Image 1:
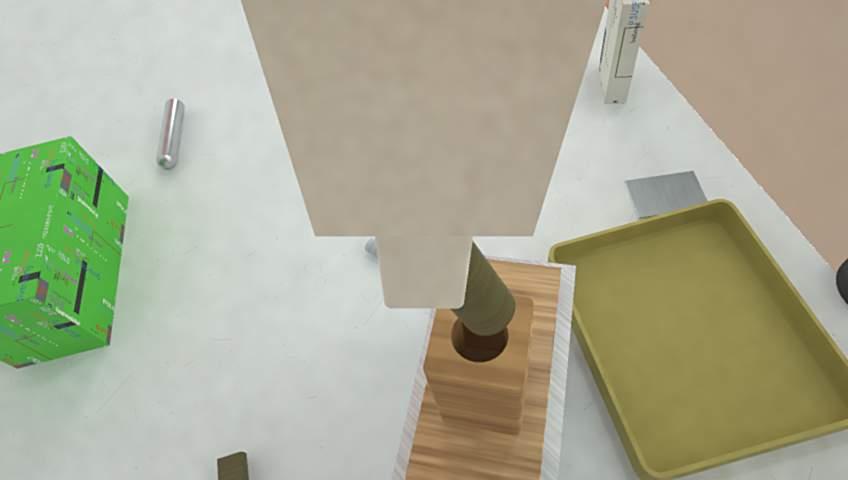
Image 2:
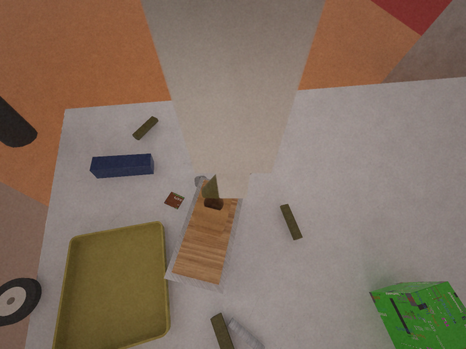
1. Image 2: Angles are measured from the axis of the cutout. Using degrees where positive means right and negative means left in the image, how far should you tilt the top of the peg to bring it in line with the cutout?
-20°
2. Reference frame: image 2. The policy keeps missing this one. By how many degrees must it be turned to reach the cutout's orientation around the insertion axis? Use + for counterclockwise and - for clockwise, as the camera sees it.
-20°
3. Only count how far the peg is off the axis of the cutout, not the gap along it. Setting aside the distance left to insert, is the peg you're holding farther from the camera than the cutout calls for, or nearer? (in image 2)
Farther
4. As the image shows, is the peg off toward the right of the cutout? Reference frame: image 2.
No
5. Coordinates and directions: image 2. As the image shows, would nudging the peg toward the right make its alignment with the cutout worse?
No
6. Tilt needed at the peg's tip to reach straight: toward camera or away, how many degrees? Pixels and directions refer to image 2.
Toward, 3°
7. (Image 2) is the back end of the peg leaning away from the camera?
no
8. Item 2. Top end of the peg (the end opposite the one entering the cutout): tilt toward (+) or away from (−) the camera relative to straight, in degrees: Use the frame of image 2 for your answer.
3°
